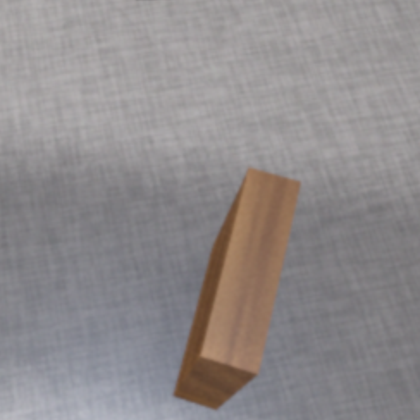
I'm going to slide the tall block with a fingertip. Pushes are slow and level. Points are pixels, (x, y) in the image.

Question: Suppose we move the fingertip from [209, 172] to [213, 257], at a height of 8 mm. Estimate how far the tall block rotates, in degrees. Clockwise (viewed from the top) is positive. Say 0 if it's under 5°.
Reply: 0
